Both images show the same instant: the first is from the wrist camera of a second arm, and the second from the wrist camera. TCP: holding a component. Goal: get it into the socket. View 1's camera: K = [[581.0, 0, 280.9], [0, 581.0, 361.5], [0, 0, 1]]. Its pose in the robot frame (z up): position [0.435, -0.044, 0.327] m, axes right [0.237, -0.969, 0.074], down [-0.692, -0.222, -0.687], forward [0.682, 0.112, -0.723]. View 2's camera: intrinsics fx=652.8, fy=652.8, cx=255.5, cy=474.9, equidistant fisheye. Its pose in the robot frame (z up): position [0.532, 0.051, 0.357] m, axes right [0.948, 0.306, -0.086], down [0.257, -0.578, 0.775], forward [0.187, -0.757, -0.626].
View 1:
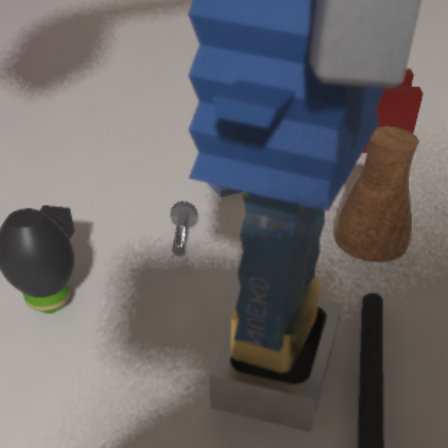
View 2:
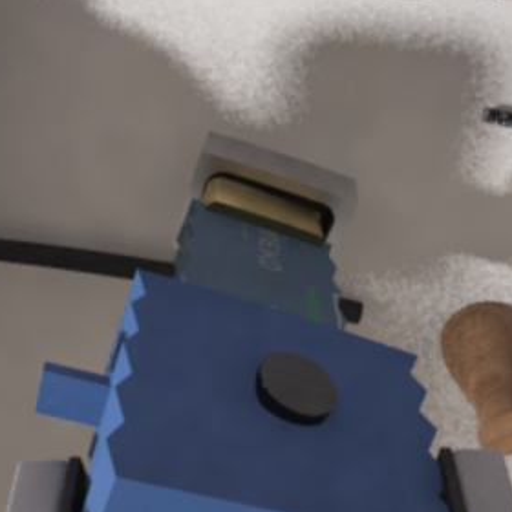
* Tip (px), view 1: [274, 337]

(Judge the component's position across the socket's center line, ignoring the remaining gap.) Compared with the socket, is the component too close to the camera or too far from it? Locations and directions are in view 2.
Too close

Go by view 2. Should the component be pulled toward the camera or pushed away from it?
pushed

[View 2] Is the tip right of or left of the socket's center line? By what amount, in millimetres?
2.0 mm left
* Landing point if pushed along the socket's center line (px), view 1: [273, 341]
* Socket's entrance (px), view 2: [262, 224]
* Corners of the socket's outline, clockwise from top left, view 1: [260, 295], [325, 309], [303, 384], [229, 367]
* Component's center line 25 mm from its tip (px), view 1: [283, 254]
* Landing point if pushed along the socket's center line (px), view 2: [254, 217]
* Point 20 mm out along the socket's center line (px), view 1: [286, 277]

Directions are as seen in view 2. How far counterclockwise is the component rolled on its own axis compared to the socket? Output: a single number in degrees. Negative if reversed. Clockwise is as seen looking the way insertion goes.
-4.0

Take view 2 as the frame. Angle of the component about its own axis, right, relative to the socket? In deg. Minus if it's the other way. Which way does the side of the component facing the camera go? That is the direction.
4.0
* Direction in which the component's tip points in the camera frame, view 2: [-0.02, -0.80, 0.60]

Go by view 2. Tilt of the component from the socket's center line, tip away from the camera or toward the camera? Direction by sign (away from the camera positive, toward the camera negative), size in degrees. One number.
-1.1
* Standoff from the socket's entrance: 1.6 mm
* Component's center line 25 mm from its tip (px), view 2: [255, 281]
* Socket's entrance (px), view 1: [280, 336]
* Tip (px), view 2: [254, 220]
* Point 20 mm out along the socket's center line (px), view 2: [254, 269]

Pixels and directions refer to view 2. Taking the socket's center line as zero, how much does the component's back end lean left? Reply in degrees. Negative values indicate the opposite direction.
-6.0
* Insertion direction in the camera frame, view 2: [0.09, -0.77, 0.63]

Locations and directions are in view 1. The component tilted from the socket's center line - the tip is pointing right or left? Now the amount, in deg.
1.2° left
